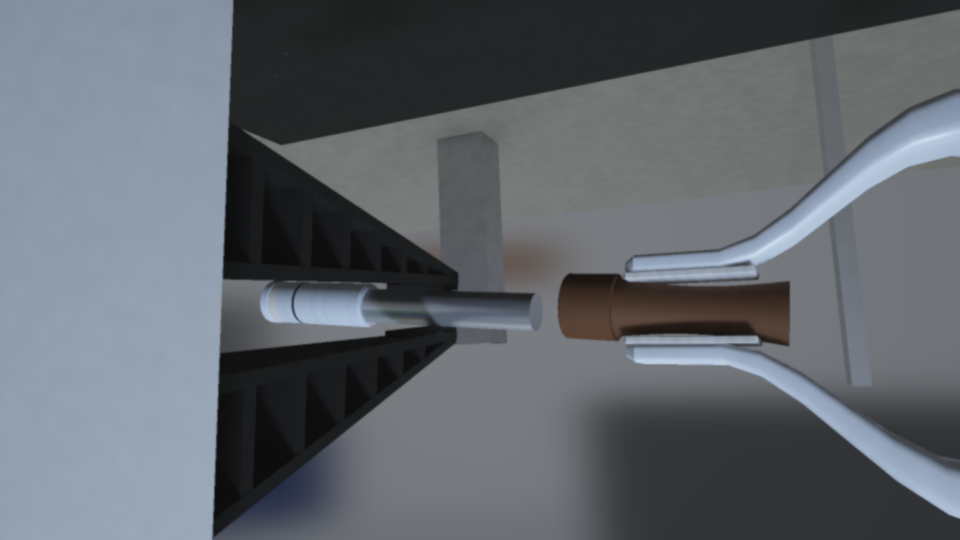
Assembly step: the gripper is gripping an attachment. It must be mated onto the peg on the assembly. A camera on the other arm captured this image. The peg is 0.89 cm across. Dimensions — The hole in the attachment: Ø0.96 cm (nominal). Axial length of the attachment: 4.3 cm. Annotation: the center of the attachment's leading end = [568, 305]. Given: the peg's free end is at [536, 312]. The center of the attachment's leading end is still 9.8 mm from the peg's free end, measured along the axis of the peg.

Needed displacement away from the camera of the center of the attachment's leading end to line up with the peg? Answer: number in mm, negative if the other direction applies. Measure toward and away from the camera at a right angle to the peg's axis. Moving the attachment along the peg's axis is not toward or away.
7
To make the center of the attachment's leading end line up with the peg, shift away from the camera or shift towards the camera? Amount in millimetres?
away, 7 mm
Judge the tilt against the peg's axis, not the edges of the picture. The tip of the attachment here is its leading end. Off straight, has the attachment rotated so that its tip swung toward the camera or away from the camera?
Away from the camera
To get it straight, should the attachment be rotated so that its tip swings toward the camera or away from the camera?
Toward the camera
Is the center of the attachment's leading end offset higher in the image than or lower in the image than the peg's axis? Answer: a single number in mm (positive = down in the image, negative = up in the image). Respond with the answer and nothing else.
-2
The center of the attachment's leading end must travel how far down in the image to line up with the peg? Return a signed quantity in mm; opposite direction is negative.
2
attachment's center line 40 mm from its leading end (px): [773, 313]
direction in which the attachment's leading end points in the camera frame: [-0.90, -0.01, 0.44]
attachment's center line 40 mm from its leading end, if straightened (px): [773, 312]
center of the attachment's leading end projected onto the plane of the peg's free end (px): [525, 304]
